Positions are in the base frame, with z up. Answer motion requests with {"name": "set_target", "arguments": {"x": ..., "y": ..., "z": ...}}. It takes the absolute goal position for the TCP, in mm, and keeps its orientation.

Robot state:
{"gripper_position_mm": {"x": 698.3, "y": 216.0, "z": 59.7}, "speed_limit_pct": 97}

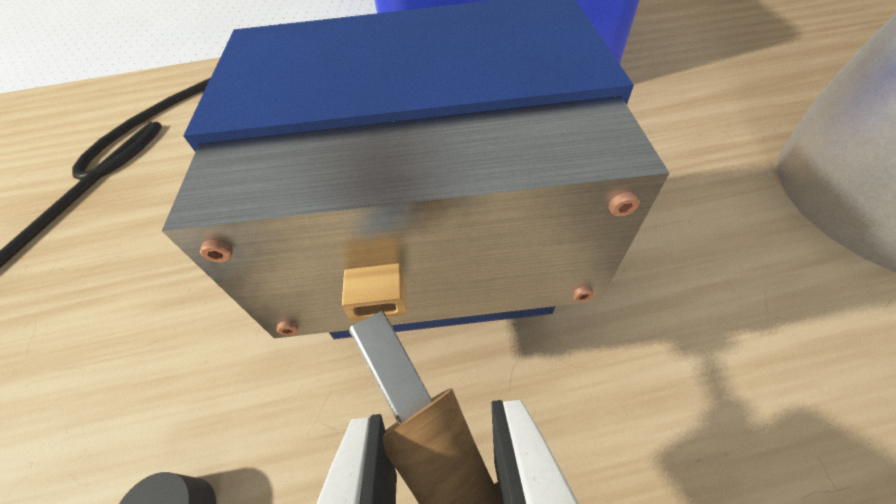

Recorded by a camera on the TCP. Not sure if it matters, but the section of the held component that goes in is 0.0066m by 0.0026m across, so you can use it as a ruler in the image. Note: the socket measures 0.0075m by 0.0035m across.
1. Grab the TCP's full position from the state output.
{"x": 698.3, "y": 216.0, "z": 59.7}
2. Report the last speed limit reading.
97%
